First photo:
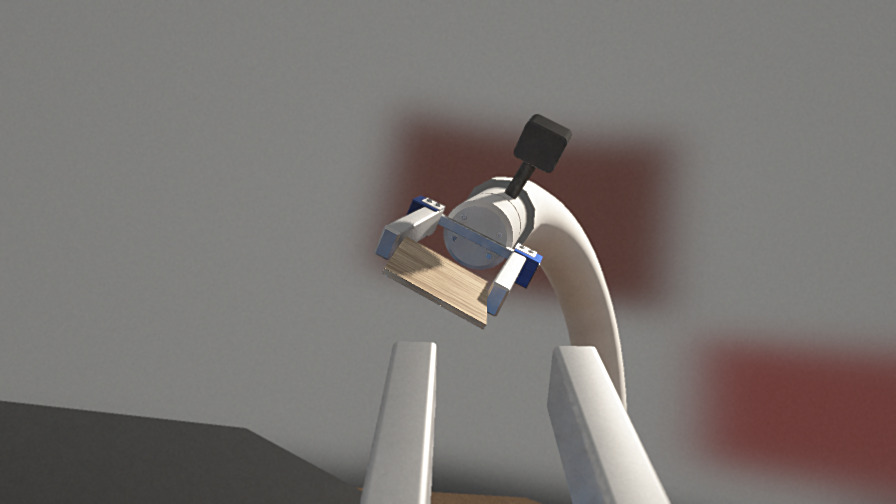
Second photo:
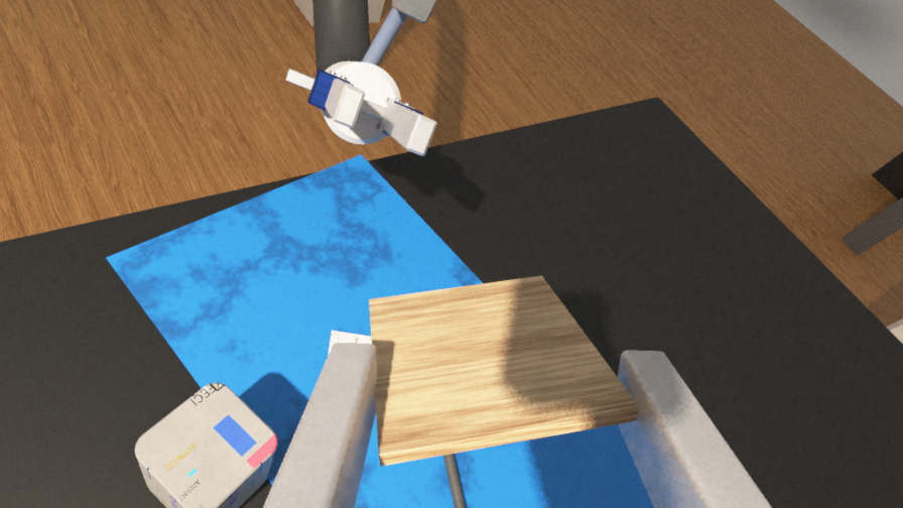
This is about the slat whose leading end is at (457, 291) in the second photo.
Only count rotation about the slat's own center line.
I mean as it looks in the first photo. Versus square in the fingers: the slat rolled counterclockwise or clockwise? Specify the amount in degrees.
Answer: Clockwise, 5.1°

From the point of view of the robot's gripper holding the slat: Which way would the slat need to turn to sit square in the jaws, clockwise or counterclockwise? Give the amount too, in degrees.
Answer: Clockwise, 5.1°

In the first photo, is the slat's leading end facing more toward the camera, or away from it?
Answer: Toward
